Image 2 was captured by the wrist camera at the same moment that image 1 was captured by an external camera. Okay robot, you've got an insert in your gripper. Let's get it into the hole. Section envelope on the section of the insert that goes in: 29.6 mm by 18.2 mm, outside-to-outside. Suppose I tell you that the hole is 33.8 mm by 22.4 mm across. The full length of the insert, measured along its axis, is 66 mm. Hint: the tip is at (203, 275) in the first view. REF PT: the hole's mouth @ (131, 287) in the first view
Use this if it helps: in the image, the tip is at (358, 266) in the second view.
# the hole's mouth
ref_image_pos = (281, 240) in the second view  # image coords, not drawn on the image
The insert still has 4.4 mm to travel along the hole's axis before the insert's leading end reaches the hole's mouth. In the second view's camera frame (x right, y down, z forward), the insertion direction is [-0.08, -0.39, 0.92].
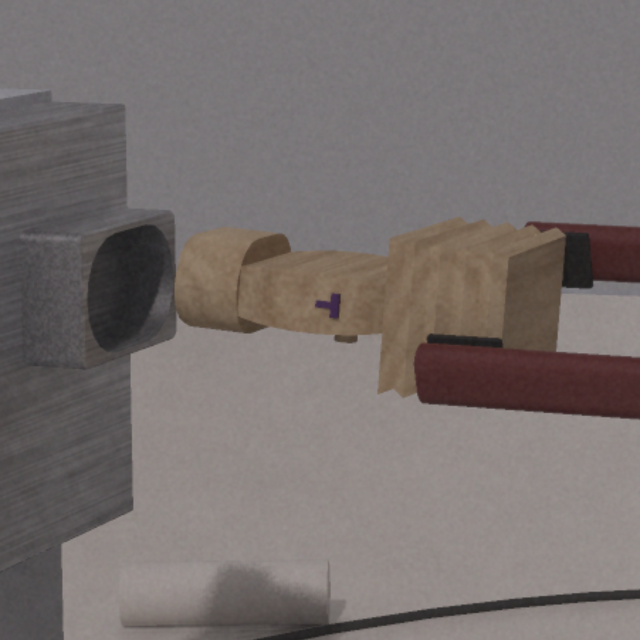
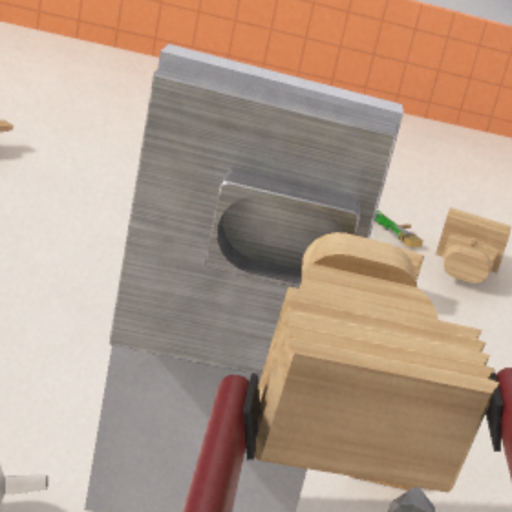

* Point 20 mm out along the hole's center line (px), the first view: (227, 293)
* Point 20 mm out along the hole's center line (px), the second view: (274, 271)
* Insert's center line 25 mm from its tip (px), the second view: (363, 317)
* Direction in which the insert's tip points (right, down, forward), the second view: [-0.13, -0.47, 0.87]
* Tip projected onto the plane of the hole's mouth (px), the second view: (358, 260)
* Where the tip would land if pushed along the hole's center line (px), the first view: (182, 274)

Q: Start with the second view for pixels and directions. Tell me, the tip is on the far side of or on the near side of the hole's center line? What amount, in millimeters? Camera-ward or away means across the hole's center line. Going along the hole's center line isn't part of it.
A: Far side, 3.0 mm

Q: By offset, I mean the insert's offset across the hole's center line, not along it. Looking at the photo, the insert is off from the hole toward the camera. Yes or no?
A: No

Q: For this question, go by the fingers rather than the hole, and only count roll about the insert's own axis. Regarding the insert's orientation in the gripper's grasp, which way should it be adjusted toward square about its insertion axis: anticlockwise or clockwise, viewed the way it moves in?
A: Anticlockwise

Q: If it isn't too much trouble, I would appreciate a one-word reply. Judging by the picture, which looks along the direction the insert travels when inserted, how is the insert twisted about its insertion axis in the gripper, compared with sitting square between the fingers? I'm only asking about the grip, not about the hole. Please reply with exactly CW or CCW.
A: CW

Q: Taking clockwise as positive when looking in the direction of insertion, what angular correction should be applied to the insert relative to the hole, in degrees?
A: -3°

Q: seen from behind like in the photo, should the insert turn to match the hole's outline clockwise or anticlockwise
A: anticlockwise

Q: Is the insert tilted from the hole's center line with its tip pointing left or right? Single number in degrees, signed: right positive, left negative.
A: -4

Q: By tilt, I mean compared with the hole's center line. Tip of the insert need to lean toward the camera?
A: No

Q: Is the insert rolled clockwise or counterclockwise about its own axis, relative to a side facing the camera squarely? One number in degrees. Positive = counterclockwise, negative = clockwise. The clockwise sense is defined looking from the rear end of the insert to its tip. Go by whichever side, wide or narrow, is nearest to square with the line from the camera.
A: -22

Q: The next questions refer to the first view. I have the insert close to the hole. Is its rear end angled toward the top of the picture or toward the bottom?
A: Bottom

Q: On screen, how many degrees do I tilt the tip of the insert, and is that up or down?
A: 4°, down

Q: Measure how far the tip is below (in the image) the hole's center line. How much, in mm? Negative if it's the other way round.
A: -3.2

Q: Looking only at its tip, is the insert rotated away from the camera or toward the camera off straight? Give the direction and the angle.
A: Toward the camera, 5°

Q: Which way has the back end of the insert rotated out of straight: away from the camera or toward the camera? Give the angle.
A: Away from the camera, 5°
